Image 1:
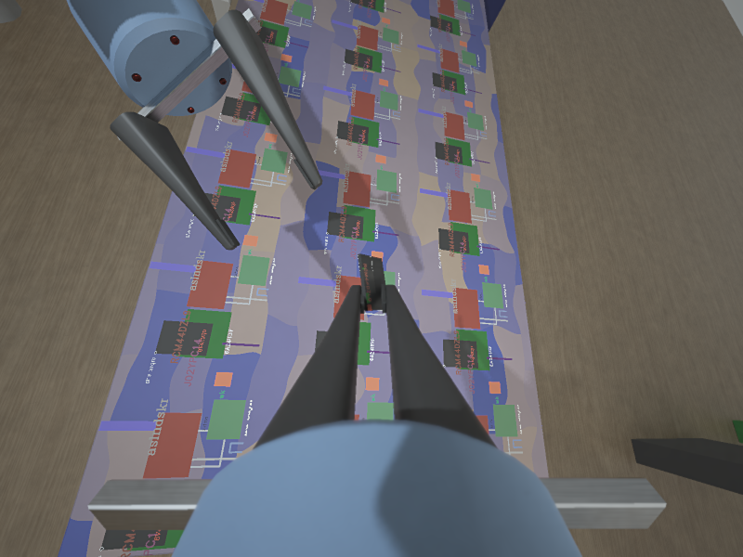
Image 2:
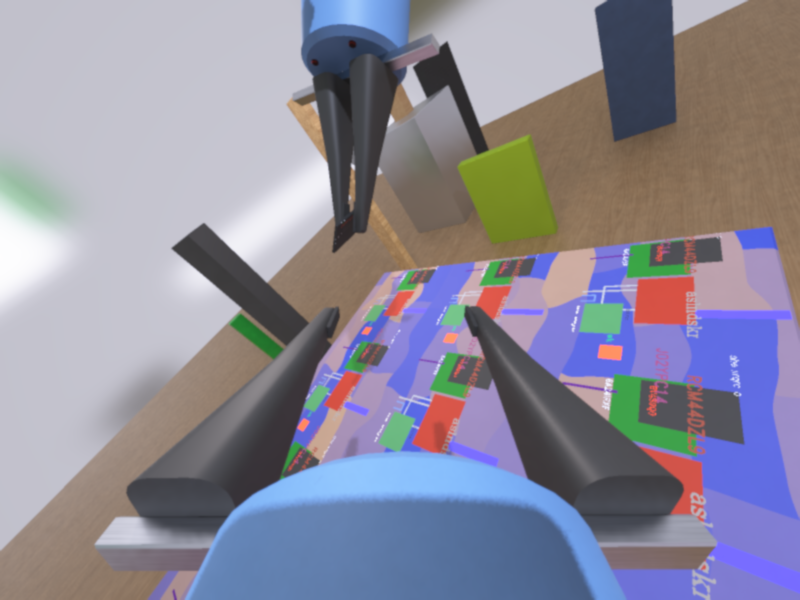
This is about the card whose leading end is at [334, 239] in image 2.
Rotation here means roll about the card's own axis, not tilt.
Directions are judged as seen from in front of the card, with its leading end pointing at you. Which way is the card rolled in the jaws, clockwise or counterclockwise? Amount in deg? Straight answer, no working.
31.9° clockwise

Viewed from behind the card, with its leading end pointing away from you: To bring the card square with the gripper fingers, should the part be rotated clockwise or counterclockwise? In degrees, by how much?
31.9° clockwise
